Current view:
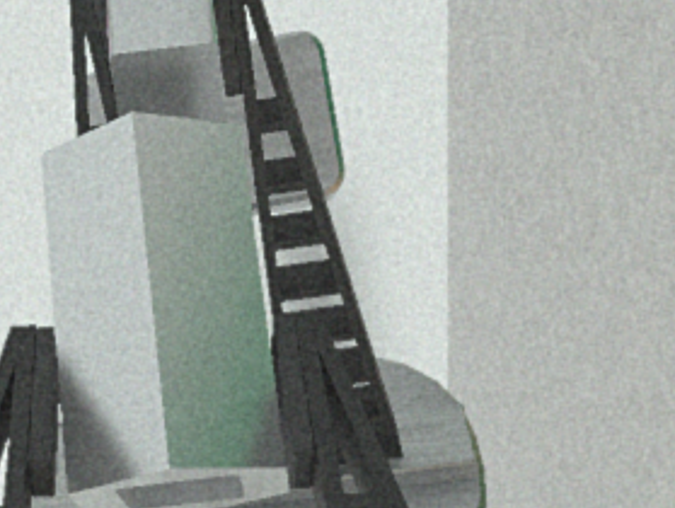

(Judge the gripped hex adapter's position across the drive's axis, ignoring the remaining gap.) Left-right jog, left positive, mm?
-3 mm
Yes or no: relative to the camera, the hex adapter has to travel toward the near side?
Yes
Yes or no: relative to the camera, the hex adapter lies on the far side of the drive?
Yes
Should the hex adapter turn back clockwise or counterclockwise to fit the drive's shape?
clockwise
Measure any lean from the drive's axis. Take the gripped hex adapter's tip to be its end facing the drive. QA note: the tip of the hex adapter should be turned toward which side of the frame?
Right
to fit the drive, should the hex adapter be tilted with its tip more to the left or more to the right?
right
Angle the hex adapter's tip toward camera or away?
away
